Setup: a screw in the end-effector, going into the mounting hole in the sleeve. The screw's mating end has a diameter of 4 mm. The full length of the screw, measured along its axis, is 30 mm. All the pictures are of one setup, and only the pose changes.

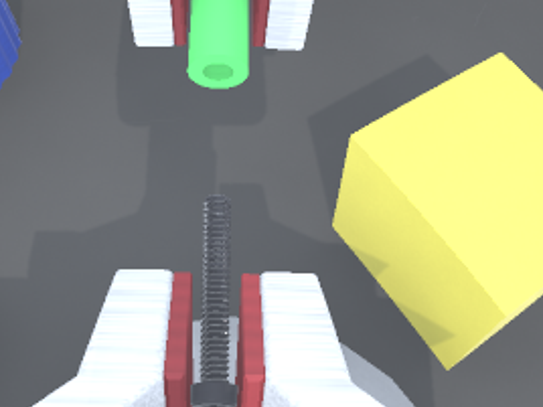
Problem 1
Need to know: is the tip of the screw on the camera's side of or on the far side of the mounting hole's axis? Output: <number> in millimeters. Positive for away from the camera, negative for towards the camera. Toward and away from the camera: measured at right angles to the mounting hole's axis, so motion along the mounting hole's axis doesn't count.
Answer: -4
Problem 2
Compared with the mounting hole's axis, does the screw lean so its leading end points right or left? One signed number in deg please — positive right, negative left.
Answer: -0.2
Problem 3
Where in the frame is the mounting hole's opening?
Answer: (218, 72)

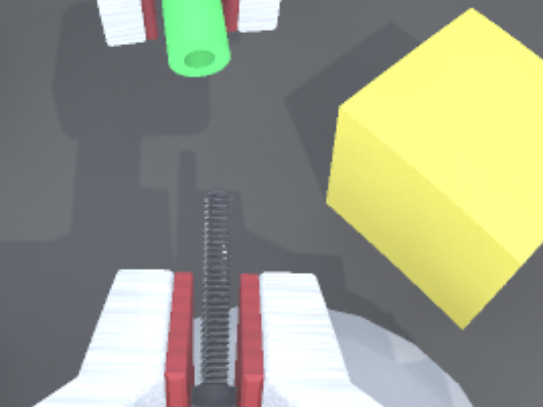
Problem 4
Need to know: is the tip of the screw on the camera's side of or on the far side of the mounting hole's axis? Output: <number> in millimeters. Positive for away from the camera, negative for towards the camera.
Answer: -3
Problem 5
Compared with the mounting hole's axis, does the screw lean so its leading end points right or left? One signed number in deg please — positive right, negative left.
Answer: 8.3
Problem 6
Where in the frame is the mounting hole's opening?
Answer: (199, 59)

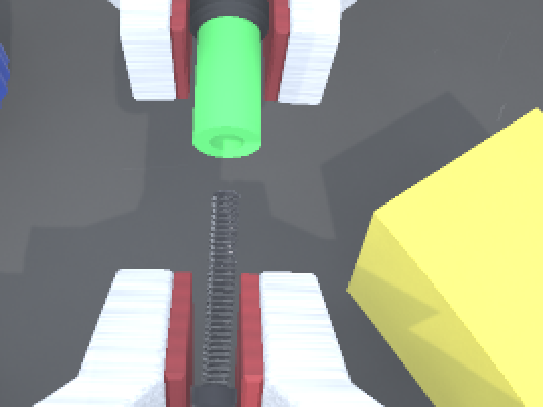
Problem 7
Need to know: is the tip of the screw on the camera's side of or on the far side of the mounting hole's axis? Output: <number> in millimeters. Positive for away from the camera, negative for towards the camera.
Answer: -1
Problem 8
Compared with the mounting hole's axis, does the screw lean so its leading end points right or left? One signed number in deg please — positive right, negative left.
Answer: 2.1
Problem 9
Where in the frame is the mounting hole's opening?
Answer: (227, 142)

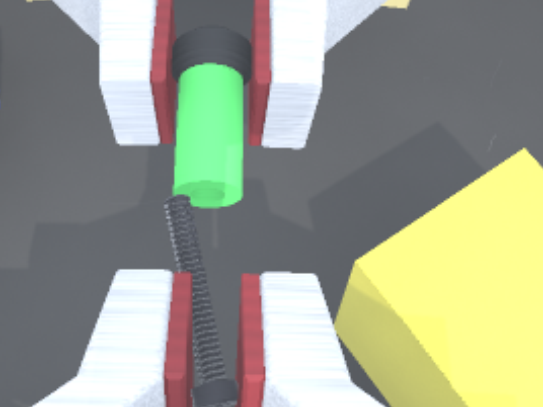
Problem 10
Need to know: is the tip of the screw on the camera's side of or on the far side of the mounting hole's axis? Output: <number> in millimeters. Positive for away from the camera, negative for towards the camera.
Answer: -2
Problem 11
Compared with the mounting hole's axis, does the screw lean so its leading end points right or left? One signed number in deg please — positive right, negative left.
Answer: -12.5
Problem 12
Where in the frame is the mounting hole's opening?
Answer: (207, 194)
